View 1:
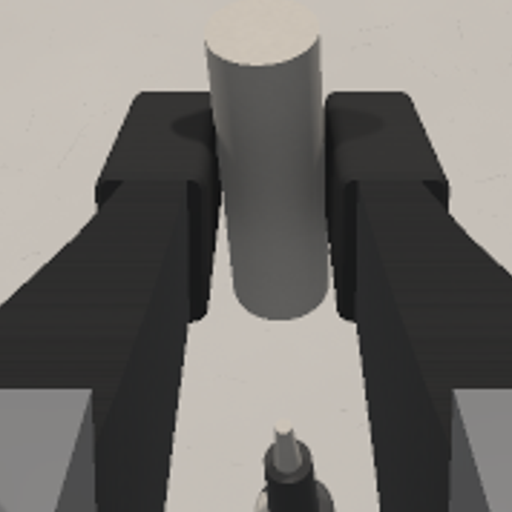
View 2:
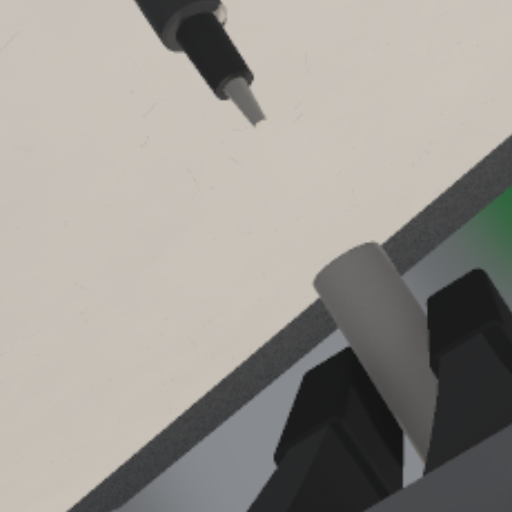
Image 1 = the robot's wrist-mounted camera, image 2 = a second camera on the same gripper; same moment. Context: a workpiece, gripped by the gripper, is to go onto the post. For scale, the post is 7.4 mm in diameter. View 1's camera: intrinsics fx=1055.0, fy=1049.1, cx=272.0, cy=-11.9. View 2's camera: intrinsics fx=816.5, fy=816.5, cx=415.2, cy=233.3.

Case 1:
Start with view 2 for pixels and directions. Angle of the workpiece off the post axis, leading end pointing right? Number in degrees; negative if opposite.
1

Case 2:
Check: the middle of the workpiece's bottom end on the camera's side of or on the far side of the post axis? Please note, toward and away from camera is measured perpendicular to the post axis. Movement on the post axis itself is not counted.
far side

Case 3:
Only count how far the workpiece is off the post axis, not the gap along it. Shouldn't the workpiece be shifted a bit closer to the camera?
Yes
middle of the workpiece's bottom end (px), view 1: (281, 283)
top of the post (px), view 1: (283, 426)
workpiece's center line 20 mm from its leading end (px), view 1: (272, 162)
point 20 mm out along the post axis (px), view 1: (271, 328)
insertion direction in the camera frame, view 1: [0.08, 0.83, 0.56]
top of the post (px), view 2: (261, 124)
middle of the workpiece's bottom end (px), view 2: (345, 263)
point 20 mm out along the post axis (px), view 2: (330, 227)
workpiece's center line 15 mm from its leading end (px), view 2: (400, 348)
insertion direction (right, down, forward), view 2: [-0.56, -0.79, 0.25]
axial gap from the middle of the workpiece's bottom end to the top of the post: 25 mm
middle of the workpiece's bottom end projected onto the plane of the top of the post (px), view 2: (259, 135)
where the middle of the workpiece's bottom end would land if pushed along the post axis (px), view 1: (295, 407)

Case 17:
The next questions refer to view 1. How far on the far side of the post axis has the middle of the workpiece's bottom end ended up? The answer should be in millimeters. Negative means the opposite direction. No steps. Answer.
2

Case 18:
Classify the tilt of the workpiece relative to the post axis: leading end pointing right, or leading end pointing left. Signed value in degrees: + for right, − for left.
-1

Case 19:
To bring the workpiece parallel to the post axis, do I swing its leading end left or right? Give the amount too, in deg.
1° right
